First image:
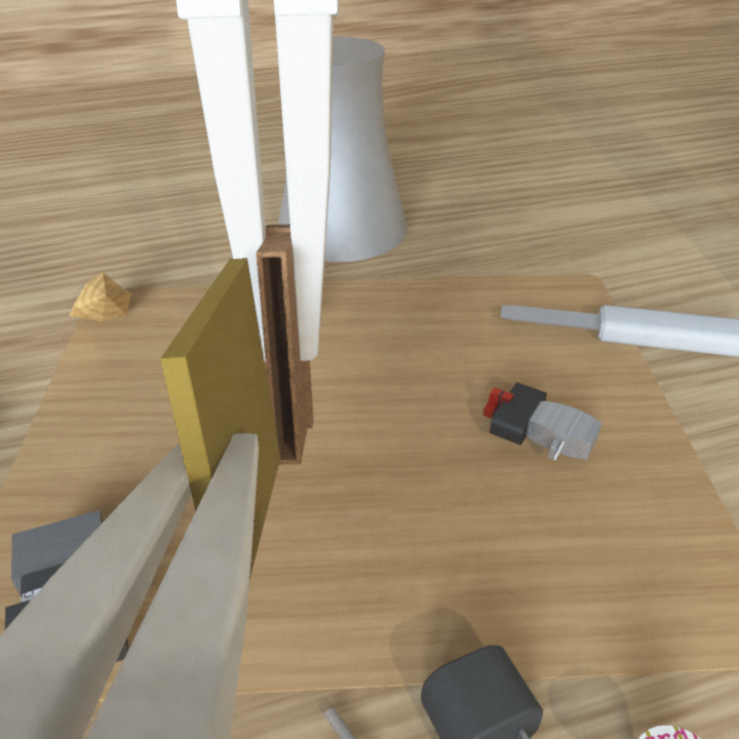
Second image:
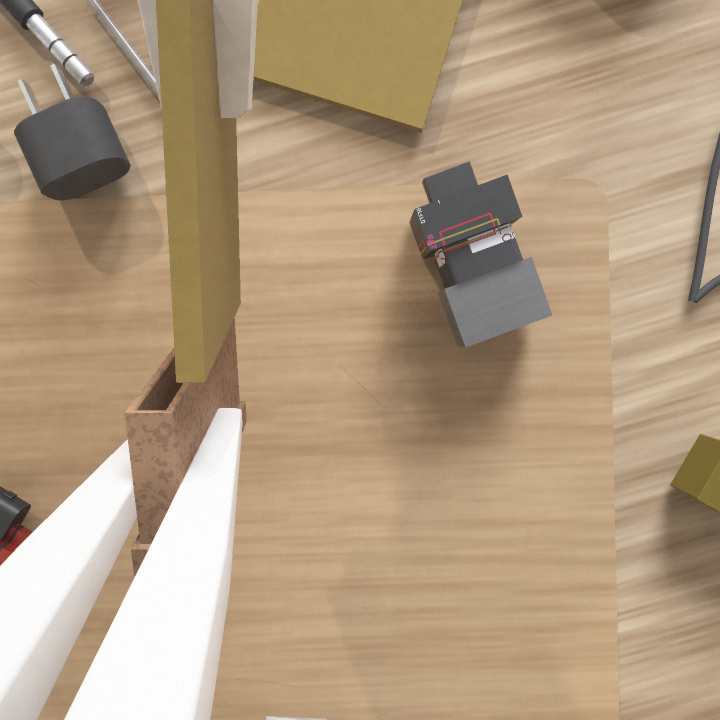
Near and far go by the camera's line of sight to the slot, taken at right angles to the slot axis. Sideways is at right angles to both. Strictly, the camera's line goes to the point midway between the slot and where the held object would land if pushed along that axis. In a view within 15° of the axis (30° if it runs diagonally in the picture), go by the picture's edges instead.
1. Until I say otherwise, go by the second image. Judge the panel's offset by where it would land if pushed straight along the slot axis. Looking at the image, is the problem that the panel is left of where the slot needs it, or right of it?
It's right of it.

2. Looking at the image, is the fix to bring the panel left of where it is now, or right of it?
The fix is to bring it left.

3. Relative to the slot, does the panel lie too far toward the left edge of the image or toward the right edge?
It lies too far toward the right edge.

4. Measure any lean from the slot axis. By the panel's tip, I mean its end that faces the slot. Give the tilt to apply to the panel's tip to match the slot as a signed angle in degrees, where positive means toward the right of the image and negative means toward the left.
+2°

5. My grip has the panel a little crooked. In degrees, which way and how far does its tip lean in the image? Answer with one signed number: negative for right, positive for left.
2°

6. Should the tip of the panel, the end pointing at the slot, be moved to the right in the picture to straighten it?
Yes

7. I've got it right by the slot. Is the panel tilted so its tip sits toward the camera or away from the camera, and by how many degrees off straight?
Tip toward the camera, 3°

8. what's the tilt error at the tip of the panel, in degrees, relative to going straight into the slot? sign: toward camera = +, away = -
+3°

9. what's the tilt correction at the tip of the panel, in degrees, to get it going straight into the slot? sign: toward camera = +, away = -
-3°

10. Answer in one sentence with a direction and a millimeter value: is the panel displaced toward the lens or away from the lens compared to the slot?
It is displaced 3.2 mm toward the lens.

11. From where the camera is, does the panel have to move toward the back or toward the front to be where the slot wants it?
back
